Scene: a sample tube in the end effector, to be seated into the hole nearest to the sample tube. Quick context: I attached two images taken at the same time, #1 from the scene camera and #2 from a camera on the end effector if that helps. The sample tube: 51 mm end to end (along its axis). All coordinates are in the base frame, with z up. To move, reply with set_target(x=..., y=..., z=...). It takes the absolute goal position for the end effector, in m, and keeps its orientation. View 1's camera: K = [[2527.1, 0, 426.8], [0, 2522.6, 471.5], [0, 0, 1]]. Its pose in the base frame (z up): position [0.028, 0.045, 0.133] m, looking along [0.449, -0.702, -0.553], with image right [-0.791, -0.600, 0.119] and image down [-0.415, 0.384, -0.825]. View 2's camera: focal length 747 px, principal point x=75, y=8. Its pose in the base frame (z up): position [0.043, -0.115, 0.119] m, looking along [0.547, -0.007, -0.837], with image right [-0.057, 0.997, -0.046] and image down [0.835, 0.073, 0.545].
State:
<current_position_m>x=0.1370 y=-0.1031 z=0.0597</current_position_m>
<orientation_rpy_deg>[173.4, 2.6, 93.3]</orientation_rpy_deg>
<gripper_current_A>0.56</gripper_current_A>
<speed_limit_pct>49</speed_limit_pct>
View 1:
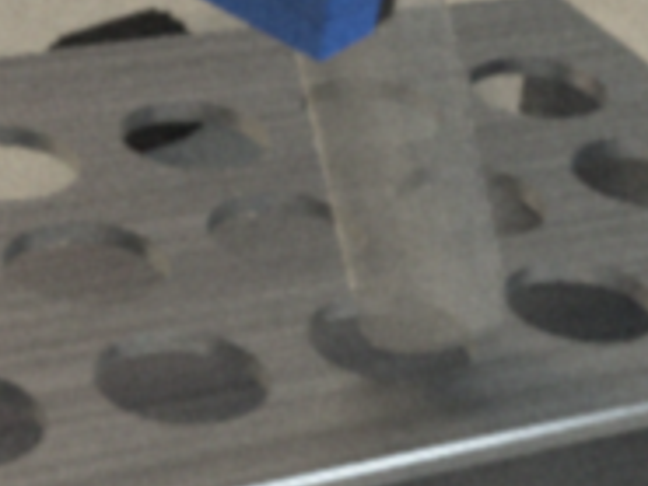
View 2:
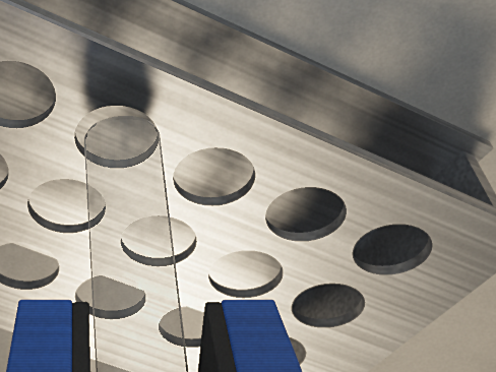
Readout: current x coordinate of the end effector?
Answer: 0.1370
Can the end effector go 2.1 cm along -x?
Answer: set_target(x=0.1160, y=-0.1031, z=0.0597)
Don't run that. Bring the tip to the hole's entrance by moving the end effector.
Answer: set_target(x=0.1416, y=-0.1035, z=0.0561)
